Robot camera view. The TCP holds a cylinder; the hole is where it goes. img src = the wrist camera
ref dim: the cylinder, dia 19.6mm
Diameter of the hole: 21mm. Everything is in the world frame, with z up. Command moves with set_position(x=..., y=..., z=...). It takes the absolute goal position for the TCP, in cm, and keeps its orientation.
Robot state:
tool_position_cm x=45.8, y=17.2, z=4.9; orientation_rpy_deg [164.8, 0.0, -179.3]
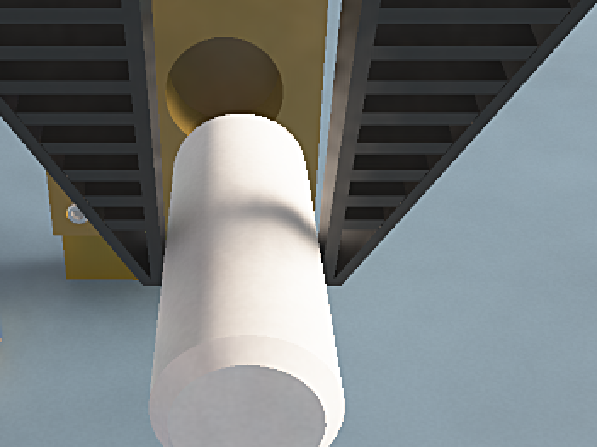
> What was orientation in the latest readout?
[164.8, 0.0, -179.3]
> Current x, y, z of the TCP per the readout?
x=45.8, y=17.2, z=4.9
